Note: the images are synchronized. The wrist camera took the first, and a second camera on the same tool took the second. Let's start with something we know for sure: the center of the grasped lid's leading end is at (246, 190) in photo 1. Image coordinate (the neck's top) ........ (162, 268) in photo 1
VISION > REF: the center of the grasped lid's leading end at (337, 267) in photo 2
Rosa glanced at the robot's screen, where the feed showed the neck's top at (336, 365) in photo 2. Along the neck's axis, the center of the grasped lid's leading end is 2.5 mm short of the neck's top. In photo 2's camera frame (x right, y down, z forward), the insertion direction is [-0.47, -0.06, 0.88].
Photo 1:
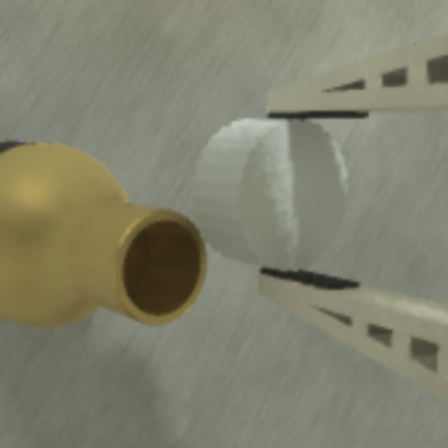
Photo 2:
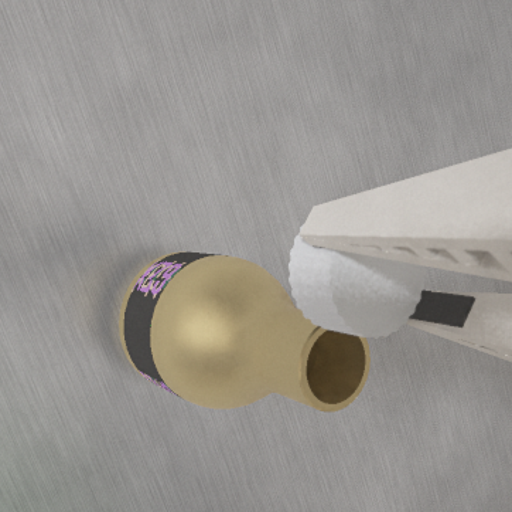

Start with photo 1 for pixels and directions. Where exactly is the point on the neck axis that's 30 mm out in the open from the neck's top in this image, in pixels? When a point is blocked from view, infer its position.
(276, 300)

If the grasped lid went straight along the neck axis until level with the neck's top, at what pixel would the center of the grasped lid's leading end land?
(238, 189)

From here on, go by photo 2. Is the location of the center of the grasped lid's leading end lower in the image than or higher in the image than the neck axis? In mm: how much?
22.8 mm higher

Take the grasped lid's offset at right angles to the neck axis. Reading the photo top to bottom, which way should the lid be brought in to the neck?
Toward the bottom

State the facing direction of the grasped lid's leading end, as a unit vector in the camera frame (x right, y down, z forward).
[-0.48, -0.05, 0.88]

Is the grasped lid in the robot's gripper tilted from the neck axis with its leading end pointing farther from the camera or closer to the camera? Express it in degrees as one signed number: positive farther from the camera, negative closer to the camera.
0

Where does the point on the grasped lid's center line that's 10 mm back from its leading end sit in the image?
(369, 270)

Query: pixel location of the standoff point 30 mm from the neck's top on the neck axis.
(442, 396)

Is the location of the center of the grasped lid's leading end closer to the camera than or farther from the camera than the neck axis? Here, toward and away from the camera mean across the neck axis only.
Closer

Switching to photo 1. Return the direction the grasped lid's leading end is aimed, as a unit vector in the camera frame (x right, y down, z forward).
[-0.48, -0.07, 0.88]

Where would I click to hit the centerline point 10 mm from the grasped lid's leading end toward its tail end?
(283, 194)

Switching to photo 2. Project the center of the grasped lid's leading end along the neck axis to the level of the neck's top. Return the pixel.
(329, 266)

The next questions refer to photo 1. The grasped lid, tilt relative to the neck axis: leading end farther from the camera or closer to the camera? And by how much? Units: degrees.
1 deg closer
